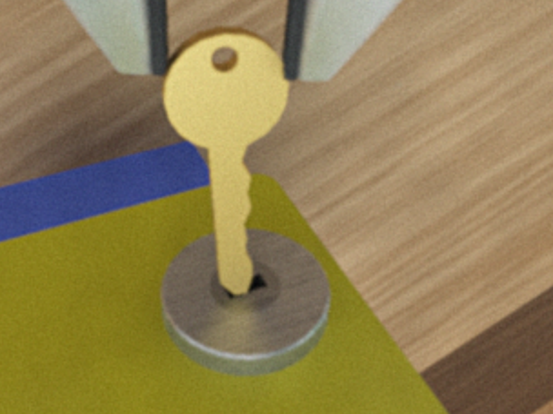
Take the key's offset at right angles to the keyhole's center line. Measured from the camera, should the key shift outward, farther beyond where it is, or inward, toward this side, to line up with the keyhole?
Outward

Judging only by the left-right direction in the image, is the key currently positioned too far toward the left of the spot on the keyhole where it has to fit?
Yes

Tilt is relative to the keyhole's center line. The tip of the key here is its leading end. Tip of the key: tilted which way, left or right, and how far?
4° to the right

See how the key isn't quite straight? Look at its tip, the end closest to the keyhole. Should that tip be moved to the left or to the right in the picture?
Left

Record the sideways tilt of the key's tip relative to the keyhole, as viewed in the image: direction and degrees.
Right, 4°

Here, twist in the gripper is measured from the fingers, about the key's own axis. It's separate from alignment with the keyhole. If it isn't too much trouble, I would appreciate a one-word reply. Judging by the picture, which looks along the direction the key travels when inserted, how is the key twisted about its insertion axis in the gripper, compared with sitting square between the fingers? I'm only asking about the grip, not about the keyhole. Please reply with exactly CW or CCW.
CCW

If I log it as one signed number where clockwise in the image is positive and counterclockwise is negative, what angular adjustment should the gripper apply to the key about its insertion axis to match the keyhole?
-12°

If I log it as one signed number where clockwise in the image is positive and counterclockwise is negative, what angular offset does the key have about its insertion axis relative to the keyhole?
12°

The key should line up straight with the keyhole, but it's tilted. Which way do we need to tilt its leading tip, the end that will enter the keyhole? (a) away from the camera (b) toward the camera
a

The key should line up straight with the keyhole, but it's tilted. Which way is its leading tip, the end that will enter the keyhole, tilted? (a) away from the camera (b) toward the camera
b

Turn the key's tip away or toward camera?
away
